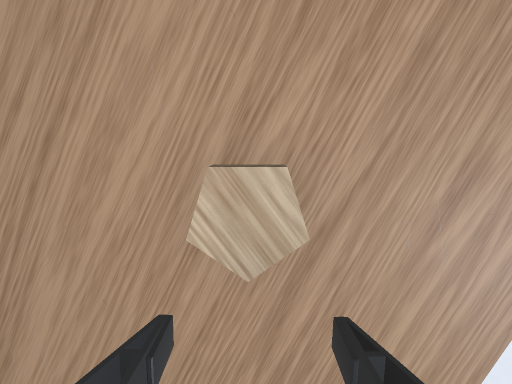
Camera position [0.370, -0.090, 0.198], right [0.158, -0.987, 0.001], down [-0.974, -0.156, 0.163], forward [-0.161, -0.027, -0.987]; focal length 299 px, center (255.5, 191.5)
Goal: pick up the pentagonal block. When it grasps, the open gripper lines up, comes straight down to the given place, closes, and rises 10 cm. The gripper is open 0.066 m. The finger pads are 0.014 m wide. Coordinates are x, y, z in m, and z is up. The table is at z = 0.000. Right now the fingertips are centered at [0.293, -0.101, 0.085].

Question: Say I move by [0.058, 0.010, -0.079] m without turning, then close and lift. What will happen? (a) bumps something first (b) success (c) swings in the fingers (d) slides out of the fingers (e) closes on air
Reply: b

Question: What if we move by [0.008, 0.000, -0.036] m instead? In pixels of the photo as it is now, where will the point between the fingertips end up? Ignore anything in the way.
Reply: [256, 274]

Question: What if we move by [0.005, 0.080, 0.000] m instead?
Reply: [60, 292]

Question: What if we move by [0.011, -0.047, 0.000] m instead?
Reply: [370, 322]

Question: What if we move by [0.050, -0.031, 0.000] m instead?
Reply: [351, 227]

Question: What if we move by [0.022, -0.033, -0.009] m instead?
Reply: [336, 284]

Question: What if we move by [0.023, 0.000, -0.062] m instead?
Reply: [259, 233]
